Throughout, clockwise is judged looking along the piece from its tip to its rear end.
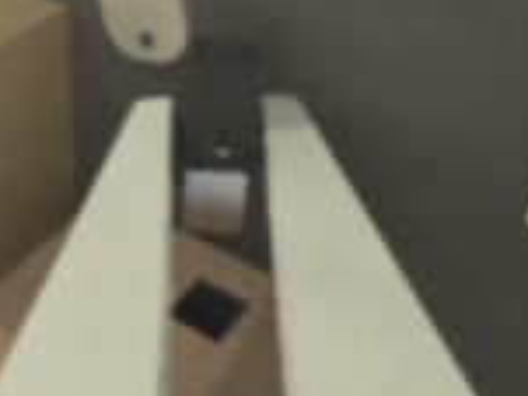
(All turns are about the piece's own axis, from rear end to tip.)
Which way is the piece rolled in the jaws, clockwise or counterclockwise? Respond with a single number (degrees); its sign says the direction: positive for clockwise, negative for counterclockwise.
0
